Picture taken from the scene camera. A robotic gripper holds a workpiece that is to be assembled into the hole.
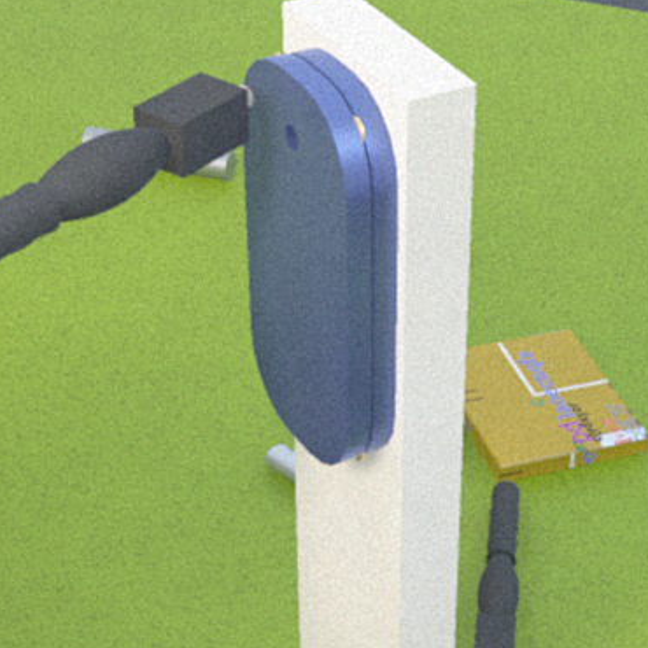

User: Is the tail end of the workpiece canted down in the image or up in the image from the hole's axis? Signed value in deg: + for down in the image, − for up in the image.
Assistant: 11
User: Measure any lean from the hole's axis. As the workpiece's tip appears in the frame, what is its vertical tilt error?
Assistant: Tip tilted up
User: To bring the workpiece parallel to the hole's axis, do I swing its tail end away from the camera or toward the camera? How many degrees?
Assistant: away, 21 degrees
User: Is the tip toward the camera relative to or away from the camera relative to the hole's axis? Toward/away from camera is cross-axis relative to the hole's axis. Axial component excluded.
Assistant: away
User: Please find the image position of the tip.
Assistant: (244, 95)
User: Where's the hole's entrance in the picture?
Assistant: (291, 137)
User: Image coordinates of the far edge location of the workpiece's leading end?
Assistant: (237, 98)
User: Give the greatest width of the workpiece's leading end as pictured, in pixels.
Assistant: 24 px
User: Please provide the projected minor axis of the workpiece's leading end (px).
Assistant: 16 px
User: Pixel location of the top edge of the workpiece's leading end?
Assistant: (240, 84)
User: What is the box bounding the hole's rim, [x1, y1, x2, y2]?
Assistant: [285, 124, 298, 150]
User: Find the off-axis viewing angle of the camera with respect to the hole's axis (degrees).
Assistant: 66 degrees
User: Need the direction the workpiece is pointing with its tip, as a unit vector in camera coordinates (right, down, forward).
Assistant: [0.53, -0.47, 0.70]
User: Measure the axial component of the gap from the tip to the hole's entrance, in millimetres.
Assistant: 4 mm
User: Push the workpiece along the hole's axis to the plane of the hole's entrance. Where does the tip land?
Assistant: (264, 91)
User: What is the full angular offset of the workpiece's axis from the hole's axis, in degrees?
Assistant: 24 degrees
